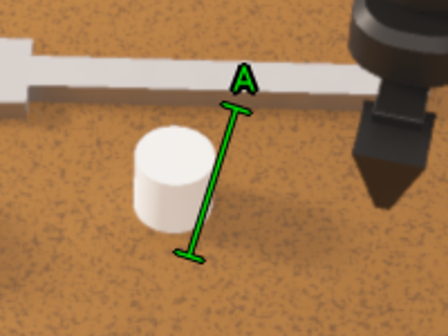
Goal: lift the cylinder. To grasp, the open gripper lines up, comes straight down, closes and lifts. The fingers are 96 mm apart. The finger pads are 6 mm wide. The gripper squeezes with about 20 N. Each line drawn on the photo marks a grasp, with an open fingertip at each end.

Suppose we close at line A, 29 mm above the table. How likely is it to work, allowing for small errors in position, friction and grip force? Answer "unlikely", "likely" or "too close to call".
unlikely
